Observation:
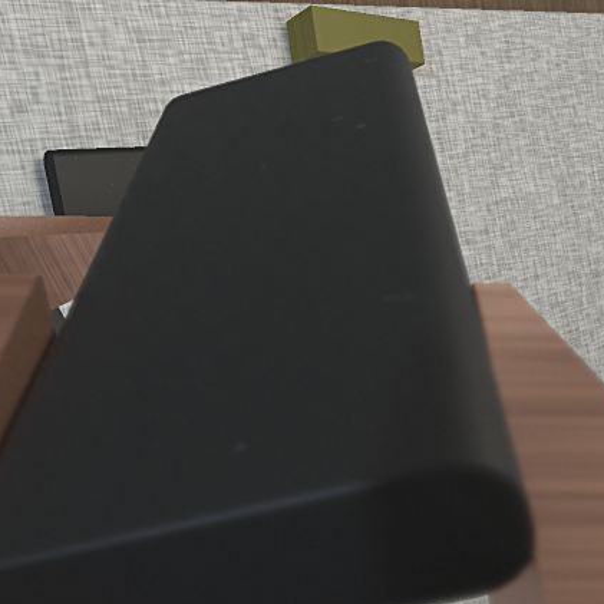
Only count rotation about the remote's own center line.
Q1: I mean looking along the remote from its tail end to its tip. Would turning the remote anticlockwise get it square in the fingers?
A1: no
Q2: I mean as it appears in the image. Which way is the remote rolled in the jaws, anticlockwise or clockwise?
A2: anticlockwise
